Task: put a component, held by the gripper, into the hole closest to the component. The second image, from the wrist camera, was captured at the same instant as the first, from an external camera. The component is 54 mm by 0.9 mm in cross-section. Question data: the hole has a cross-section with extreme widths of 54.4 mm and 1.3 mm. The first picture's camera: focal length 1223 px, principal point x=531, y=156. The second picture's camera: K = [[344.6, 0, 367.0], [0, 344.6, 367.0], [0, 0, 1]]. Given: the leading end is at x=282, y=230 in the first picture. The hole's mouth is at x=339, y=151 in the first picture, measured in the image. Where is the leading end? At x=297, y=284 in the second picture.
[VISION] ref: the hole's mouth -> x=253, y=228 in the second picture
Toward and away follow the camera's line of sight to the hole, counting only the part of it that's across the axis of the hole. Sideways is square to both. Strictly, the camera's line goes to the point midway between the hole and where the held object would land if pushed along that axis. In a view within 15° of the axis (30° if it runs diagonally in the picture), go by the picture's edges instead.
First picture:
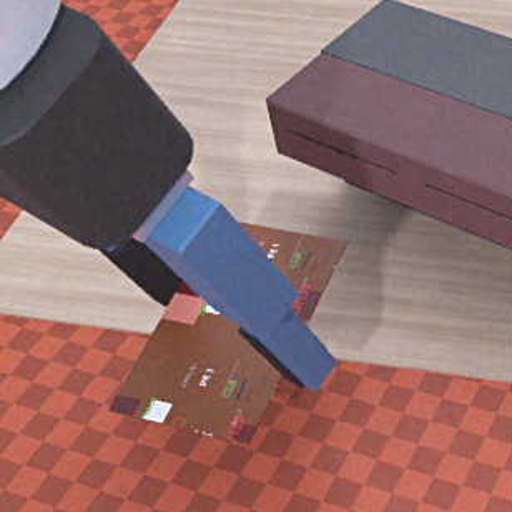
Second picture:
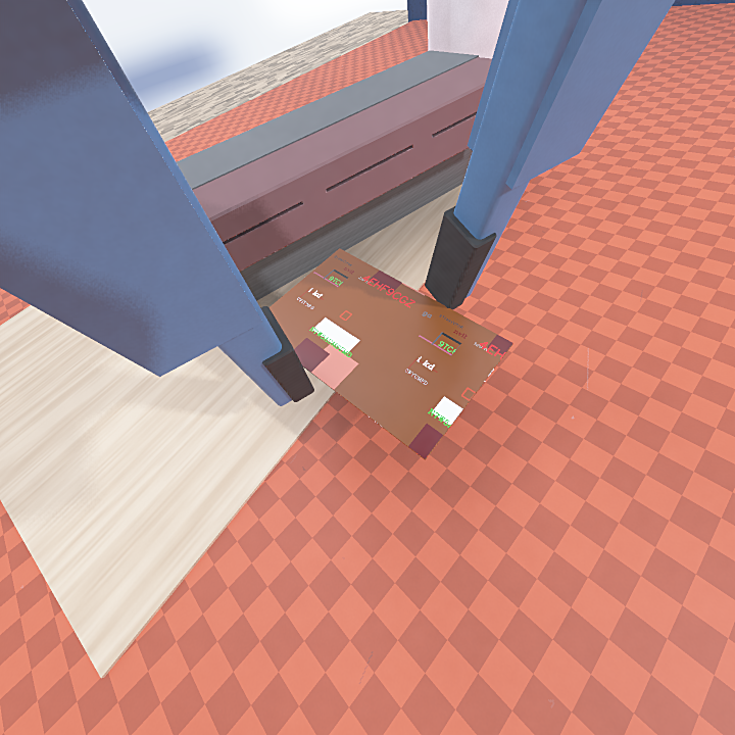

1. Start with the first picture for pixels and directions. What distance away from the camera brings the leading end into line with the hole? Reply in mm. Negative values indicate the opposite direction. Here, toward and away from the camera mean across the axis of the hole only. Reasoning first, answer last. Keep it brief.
The first picture: leading end at x=282, y=230, hole at x=339, y=151
The second picture: leading end at x=297, y=284, hole at x=253, y=228
Let g be the gap along the axis, d the offset away from the first picture's camera, and s the offset downward in the first picture
s ≈ 7.1 mm
In the first picture it looks 36.2 mm out along the axis: 0.83 g + 0.55 d = 36.2
In the second picture it looks 4.0 mm across the axis (down is positive): 0.87 d - 0.5 s = 4.0
Solving: g = 37.9 mm, d = 8.7 mm
Answer: -8.7
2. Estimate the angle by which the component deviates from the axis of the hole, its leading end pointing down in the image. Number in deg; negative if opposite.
-16
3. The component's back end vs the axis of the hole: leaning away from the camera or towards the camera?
Towards
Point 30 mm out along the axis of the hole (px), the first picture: x=290, y=196
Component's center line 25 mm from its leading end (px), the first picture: x=254, y=282
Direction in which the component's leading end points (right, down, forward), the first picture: [0.29, -0.74, 0.61]
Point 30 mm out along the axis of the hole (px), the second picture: x=280, y=254
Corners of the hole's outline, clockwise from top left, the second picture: x=200, y=253, x=300, y=202, x=301, y=205, x=202, y=256
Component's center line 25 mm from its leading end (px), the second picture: x=339, y=311
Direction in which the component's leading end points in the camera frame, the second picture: [-0.76, -0.53, 0.38]
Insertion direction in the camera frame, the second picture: [-0.56, -0.60, 0.57]
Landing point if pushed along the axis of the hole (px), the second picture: x=263, y=249
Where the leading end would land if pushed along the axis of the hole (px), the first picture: x=343, y=172
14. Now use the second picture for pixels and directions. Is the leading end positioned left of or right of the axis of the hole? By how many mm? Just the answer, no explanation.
2.2 mm right
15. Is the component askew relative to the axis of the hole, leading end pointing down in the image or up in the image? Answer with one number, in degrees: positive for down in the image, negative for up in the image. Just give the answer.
-5
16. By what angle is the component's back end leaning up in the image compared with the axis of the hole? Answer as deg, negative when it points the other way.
-5
